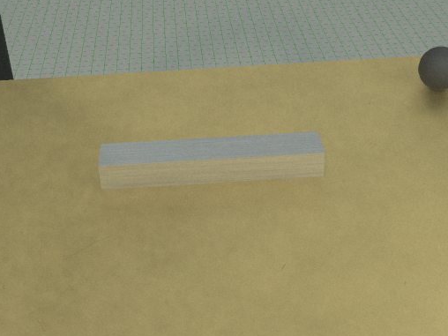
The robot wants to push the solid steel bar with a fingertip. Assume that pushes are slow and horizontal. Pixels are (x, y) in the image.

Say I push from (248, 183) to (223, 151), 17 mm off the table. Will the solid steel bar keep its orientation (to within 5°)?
No.
